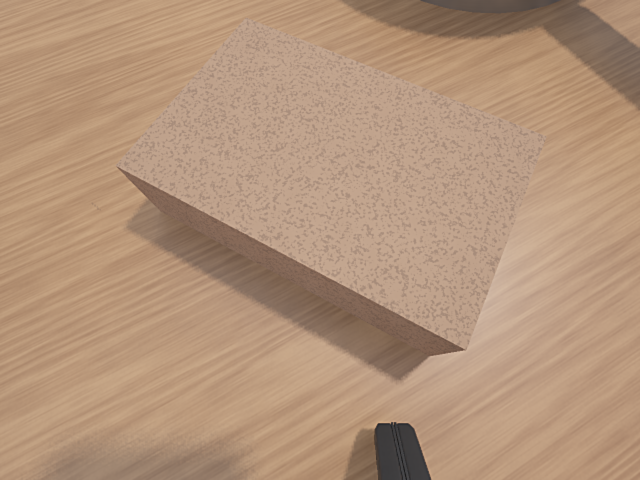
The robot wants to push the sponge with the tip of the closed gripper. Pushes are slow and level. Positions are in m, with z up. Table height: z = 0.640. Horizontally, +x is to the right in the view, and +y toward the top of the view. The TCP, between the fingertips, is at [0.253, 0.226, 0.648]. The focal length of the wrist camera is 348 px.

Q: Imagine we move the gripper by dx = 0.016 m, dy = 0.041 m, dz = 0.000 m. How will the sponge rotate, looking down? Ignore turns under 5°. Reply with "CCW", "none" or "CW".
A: CCW

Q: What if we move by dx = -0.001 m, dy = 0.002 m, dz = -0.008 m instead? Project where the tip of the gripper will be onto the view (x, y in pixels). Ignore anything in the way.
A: [383, 417]

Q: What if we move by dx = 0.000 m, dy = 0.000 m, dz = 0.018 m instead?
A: [409, 440]

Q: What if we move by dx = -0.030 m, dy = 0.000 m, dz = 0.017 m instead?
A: [266, 439]
